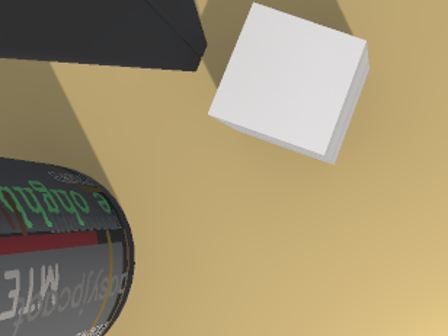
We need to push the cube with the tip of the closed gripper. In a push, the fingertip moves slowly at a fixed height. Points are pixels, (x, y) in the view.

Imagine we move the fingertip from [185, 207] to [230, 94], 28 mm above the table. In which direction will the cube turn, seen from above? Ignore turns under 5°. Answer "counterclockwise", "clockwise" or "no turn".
clockwise
